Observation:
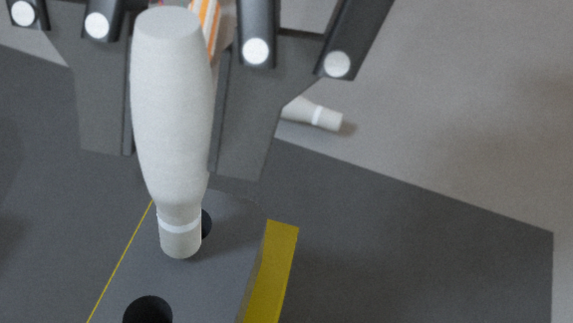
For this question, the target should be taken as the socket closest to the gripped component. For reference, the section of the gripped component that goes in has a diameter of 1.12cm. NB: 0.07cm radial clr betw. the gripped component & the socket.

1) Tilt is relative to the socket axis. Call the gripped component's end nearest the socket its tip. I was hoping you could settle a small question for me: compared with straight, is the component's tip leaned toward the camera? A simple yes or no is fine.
Yes
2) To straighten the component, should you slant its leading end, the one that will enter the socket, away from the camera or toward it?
away
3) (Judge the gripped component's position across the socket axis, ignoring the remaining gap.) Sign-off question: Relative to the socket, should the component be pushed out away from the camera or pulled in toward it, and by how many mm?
Out away from the camera, 7.5 mm
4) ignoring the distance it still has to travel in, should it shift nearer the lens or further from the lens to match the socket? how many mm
further from the lens, 7.5 mm
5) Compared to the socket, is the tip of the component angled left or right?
Left.
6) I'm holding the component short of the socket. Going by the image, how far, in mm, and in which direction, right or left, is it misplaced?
3.1 mm, left
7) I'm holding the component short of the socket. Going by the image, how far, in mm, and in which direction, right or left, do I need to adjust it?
3.1 mm, right
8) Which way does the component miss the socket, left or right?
left
